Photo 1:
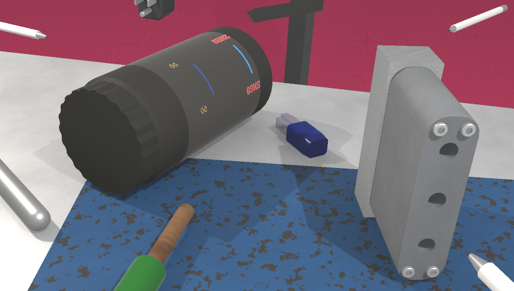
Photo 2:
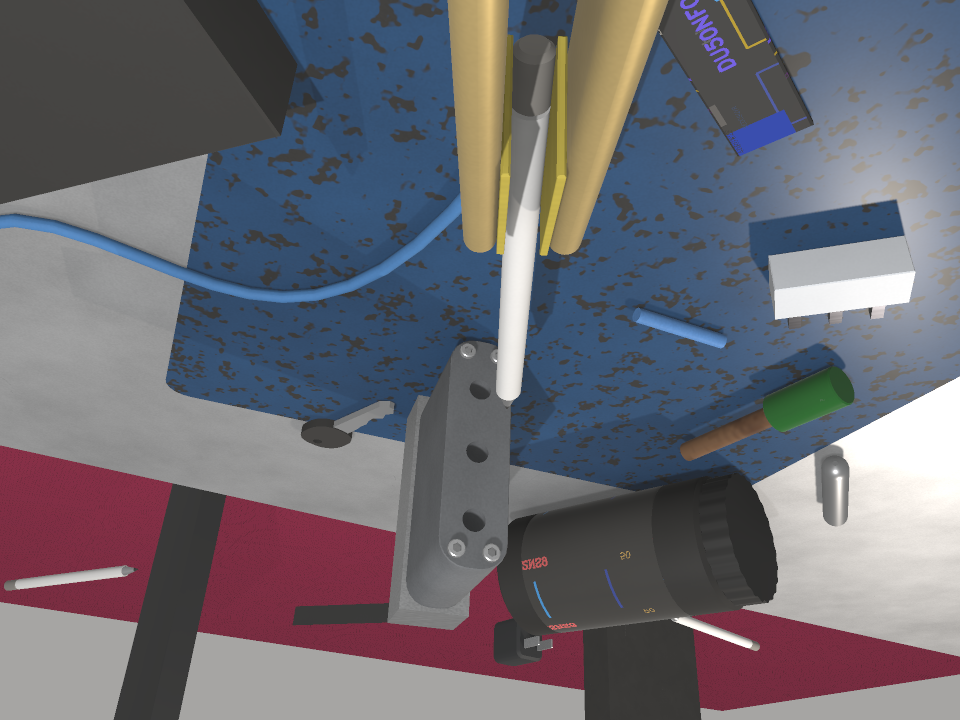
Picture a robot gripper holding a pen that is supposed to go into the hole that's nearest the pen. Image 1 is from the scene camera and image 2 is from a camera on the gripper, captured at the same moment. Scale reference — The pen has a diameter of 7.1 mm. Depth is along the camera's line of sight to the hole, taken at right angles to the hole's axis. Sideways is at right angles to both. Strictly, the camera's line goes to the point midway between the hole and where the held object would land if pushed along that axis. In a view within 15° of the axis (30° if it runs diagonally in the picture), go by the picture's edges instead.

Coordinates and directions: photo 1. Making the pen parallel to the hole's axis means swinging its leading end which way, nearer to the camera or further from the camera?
further

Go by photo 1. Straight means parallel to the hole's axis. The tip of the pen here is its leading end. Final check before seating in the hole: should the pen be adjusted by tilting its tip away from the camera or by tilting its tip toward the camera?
It should be adjusted by tilting its tip 9° away from the camera.
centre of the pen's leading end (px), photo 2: [506, 408]
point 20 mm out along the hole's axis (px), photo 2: [495, 426]
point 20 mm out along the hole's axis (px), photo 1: [454, 230]
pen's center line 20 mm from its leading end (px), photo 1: [502, 286]

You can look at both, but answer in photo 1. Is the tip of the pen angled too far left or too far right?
Too far left

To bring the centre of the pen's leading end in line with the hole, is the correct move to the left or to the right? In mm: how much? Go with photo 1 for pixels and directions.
0 mm

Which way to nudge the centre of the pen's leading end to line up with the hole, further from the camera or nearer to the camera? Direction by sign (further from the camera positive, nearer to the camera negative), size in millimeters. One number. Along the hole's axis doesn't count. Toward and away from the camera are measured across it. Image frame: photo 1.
0
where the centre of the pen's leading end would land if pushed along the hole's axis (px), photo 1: [436, 201]
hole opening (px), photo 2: [477, 452]
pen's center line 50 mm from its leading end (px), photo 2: [514, 313]
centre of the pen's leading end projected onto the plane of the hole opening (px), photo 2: [477, 450]
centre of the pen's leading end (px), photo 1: [465, 250]
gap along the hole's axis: 31 mm
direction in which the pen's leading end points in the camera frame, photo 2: [-0.01, 0.51, 0.86]
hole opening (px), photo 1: [437, 200]
